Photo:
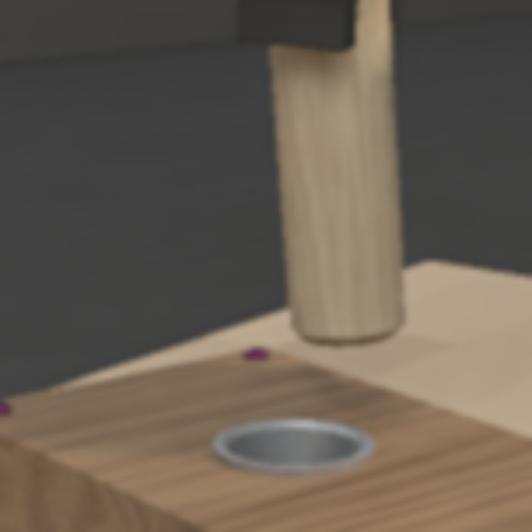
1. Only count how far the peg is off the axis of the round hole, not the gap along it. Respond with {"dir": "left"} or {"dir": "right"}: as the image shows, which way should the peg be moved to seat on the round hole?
{"dir": "left"}
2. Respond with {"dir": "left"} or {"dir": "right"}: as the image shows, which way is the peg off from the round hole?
{"dir": "right"}
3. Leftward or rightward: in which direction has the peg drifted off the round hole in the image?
Rightward
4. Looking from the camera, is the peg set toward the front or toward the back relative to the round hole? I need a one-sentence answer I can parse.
It is set toward the back.
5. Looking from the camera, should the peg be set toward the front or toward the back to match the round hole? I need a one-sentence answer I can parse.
It should be set toward the front.
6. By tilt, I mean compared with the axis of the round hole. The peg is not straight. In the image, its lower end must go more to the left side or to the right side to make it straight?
left
